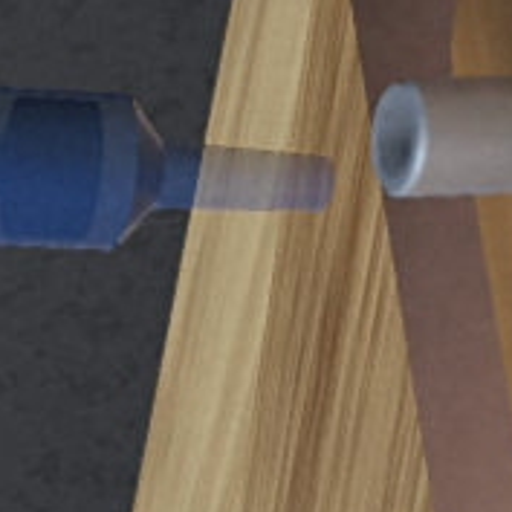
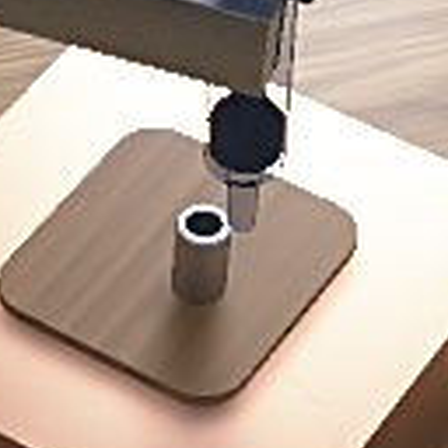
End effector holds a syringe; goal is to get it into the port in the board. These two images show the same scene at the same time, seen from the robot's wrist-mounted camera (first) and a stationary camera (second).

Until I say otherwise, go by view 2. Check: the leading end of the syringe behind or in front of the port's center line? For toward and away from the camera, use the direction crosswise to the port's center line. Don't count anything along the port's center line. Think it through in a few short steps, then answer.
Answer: View 2: tip at (241, 222), port at (204, 223)
View 1: tip at (324, 183), port at (394, 138)
Let g be the gap along the axis, d the offset away from view 2's camera, and s the offset to the right in view 2
s ≈ 5.7 mm
In view 2 it looks 0.7 mm out along the axis: 0.69 g + 0.72 d - 0.01 s = 0.7
In view 1 it looks 5.1 mm out along the axis: 0.91 g - 0.33 d + 0.26 s = 5.1
Solving: g = 3.2 mm, d = -2.0 mm
=> in front

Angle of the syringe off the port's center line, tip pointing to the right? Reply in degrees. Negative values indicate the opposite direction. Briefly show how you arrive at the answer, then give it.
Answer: Tip at (241, 222)
20 mm back along its center line: (245, 141)
If it were straight, that would be at (250, 131)
The difference has a component of 4.3 px to the left
At about 6.71 px/mm, that's 4.3 / 6.71 = 0.6 mm
Its tail end leans asin(0.6 / 20) = 2° that way, so its tip points to the right
=> 2

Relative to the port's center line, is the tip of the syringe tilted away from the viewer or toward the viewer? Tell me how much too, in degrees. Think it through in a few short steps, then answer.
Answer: Tip at (241, 222)
20 mm back along its center line: (245, 141)
If it were straight, that would be at (250, 131)
The difference has a component of 10.0 px toward the viewer
At about 4.65 px/mm, that's 10.0 / 4.65 = 2.2 mm
Its tail end leans asin(2.2 / 20) = 6° that way, so its tip points away from the viewer
=> away, 6°

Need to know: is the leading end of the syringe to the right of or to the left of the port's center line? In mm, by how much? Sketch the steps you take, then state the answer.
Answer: Tip at (241, 222), port at (204, 223)
Gap along the axis ≈ 3.2 mm
Pushed straight in, it lands at (239, 236)
Its miss has a component of 36.6 px to the right
Scale that way ≈ 6.38 px/mm
Offset = 36.6 / 6.38 = 5.7 mm
=> right, 5.7 mm
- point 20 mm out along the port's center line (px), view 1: (138, 148)
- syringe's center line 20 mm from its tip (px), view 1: (74, 170)
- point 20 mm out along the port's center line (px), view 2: (212, 134)
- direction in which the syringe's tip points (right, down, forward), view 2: [0.09, 0.55, 0.83]
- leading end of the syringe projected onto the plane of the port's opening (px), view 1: (363, 181)

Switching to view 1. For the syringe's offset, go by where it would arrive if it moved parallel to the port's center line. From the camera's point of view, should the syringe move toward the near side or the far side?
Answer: Toward the near side.

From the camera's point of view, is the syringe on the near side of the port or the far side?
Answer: The far side.
